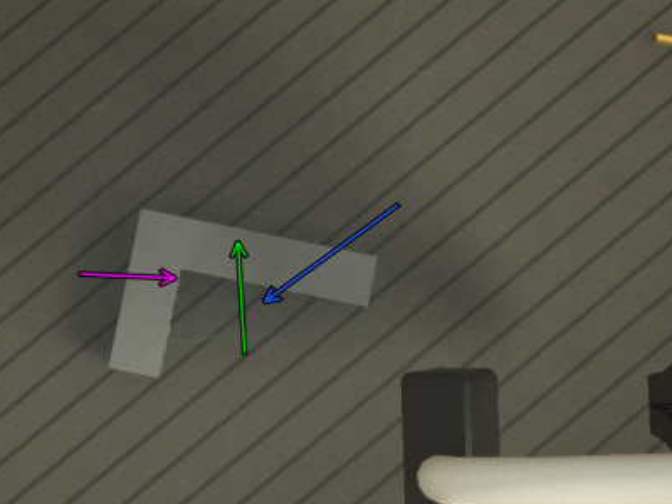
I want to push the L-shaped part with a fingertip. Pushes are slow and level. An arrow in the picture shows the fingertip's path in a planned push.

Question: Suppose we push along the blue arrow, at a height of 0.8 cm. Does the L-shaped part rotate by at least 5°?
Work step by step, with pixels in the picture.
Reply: The push goes from [397, 205] to [265, 301].
In the picture, it goes mostly left.
The center of mass is at [219, 277].
The push's line passes below the center of mass.
Pushing left, below the center of mass, turns it clockwise.
Answer: Yes.
